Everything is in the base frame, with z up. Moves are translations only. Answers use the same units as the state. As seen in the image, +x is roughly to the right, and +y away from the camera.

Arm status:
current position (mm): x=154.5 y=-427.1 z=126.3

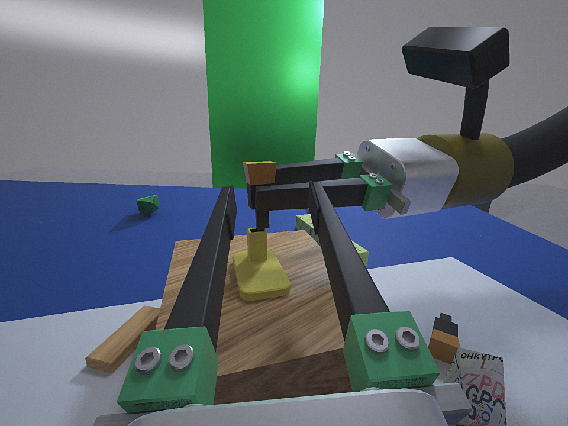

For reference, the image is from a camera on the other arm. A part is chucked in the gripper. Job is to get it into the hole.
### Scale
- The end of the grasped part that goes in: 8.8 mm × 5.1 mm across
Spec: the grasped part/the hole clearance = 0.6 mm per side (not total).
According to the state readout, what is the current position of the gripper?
x=154.5 y=-427.1 z=126.3
